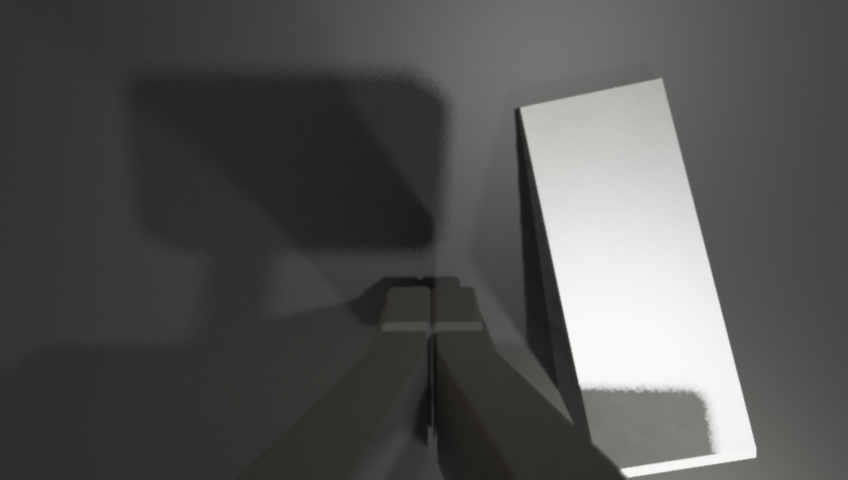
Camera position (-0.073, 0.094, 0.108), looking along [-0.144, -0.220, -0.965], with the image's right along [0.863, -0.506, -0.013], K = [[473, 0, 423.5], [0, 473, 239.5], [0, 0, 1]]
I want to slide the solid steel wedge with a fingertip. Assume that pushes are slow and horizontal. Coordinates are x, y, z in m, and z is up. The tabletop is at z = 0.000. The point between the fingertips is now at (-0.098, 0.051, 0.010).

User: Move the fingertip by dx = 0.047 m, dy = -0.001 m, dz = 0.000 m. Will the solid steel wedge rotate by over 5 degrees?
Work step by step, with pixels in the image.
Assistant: The push goes from (431, 340) to (625, 242).
In the image, it goes mostly right.
The center of mass is at (624, 305).
The push's line passes above the center of mass.
Pushing right, above the center of mass, turns it clockwise.
Answer: Yes

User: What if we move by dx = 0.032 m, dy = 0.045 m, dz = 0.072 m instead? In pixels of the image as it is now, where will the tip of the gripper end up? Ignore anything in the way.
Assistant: (546, 6)

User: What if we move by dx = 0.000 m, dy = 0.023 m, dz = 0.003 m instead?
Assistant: (376, 260)
